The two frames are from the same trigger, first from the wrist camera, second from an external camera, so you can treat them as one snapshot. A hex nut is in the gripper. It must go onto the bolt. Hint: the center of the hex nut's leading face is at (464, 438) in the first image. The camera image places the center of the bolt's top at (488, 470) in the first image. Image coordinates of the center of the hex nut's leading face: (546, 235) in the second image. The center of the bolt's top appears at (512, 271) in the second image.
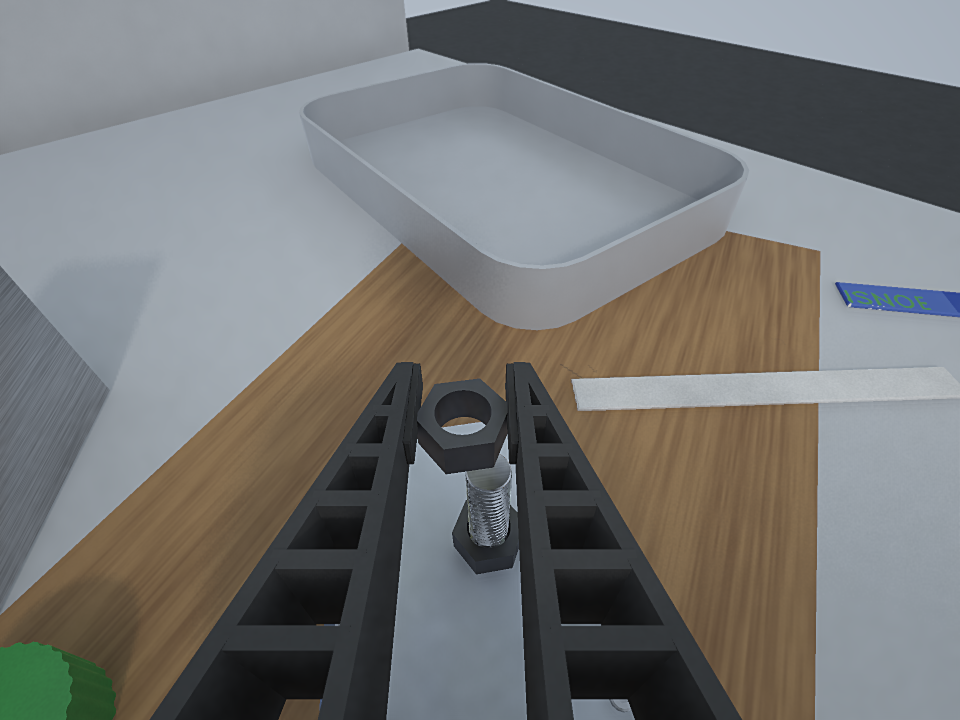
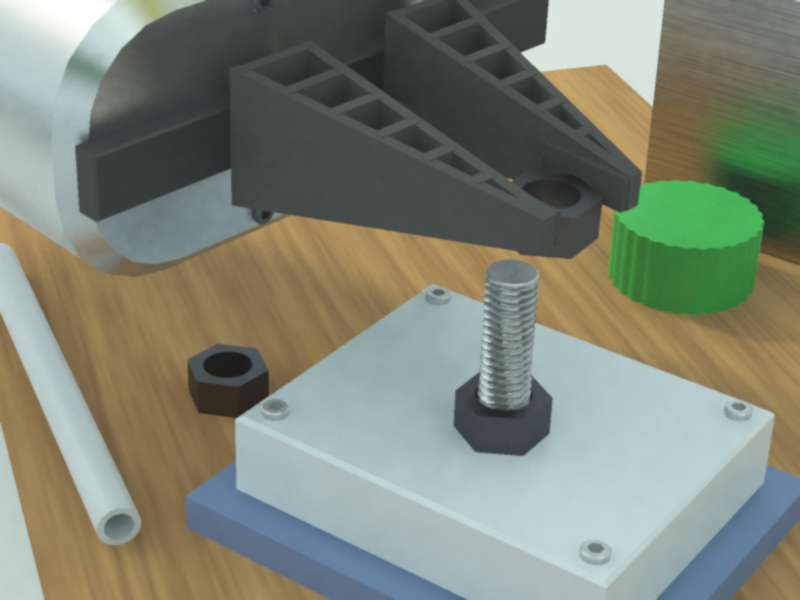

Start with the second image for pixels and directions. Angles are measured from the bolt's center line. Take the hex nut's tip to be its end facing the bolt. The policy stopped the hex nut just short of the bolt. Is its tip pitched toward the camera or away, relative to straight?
Its tip is pitched away from the camera.
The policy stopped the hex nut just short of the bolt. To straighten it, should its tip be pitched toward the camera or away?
Its tip should be pitched toward the camera.
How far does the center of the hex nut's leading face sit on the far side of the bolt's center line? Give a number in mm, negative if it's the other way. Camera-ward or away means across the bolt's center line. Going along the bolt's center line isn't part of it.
1.8
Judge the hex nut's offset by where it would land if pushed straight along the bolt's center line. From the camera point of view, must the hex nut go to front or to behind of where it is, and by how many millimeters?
To front, 1.8 mm
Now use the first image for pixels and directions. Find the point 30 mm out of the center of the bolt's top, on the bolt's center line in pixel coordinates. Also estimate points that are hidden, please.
(488, 373)
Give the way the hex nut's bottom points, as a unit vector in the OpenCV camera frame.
[0.00, 0.71, 0.70]
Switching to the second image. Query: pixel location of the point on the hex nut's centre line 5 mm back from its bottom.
(549, 211)
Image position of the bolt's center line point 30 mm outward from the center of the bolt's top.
(523, 120)
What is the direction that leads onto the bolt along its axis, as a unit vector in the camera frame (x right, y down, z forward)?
[-0.03, 0.86, 0.51]
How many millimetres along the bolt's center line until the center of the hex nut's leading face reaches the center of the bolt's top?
7.0 mm
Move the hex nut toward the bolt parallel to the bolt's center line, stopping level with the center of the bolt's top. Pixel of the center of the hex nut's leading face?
(544, 269)
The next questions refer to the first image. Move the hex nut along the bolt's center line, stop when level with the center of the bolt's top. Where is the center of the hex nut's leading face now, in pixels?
(465, 456)
